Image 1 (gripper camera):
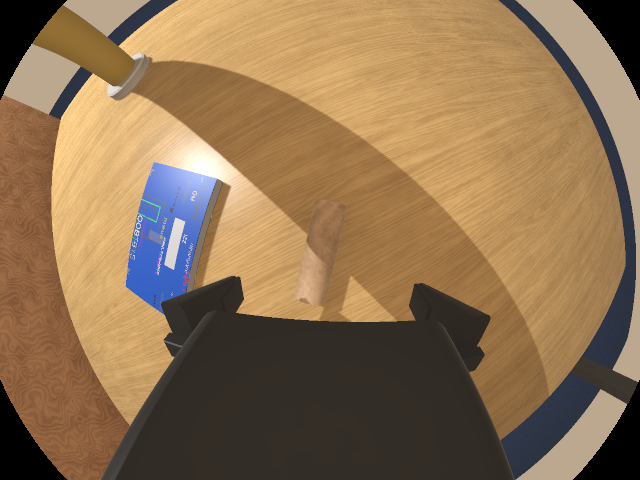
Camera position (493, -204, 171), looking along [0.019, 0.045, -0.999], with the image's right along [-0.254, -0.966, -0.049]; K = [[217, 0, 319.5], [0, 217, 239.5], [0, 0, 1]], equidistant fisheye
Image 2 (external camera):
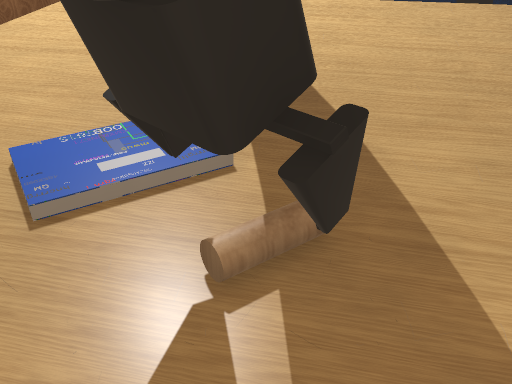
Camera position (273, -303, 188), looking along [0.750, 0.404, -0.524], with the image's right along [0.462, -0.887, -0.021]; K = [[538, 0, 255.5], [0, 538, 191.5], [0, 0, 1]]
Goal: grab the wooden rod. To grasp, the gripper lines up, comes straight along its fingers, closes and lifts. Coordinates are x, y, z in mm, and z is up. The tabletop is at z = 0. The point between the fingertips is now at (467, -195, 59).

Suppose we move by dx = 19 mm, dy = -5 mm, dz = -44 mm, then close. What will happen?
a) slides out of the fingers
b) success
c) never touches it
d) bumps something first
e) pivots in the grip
b

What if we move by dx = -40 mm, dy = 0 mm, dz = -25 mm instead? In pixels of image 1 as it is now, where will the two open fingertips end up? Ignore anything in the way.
(273, 334) and (407, 337)

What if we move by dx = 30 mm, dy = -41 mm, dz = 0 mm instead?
(297, 217) and (460, 224)
